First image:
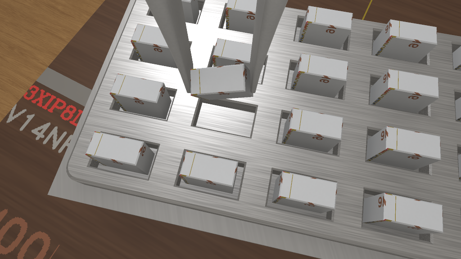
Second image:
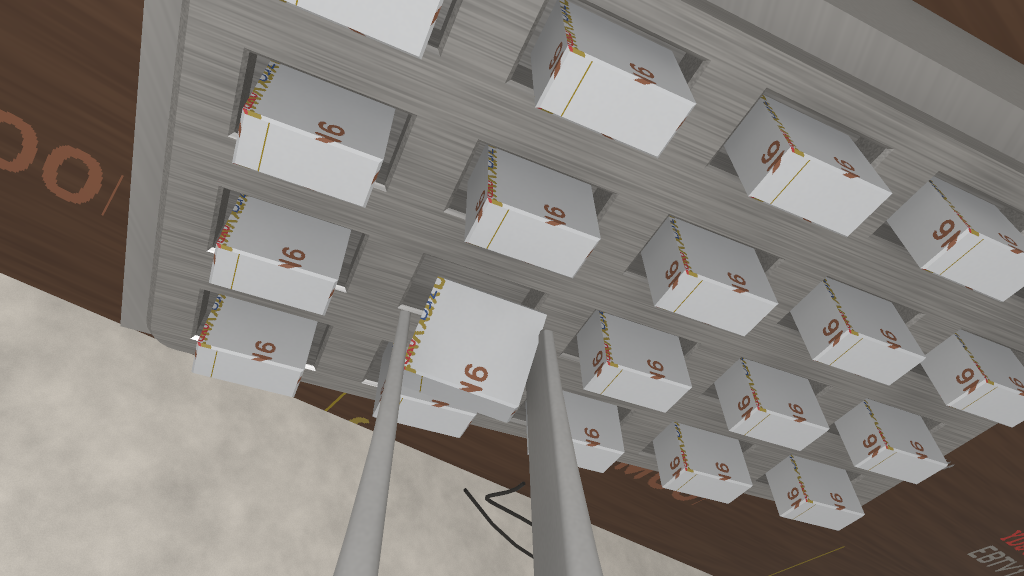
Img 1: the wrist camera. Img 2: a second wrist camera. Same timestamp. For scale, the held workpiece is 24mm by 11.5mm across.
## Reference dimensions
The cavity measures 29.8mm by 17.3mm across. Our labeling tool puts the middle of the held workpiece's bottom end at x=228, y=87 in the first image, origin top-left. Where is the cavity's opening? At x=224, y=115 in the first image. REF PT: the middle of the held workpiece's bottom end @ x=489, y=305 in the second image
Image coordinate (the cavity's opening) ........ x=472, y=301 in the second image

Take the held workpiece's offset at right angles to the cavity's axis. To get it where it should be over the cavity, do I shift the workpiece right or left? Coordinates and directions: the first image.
left
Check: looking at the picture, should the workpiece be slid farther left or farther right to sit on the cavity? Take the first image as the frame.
Farther left
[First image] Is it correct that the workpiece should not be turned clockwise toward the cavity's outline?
No
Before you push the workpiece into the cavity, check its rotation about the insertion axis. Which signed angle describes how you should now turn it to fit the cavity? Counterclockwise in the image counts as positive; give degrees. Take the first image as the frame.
-12°
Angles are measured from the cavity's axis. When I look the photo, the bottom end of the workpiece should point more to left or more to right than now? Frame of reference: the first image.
left
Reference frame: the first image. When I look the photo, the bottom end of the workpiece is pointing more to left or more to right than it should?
right
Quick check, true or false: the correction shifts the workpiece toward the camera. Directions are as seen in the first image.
True
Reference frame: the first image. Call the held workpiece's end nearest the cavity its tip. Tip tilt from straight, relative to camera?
20° away from the camera.
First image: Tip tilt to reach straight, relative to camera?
20° toward the camera.
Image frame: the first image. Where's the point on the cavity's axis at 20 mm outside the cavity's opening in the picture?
x=224, y=98
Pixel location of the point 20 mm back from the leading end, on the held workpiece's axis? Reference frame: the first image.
x=217, y=80
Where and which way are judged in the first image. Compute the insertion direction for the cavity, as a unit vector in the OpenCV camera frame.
[0.00, 0.35, 0.94]
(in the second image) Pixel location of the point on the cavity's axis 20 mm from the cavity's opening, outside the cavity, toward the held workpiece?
x=470, y=366
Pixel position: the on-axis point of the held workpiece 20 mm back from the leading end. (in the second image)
x=459, y=389
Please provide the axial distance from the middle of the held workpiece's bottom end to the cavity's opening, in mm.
11 mm
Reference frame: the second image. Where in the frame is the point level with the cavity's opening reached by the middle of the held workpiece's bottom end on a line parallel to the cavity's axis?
x=489, y=270
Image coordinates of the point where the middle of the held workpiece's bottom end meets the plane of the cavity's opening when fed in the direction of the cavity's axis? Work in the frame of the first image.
x=228, y=97
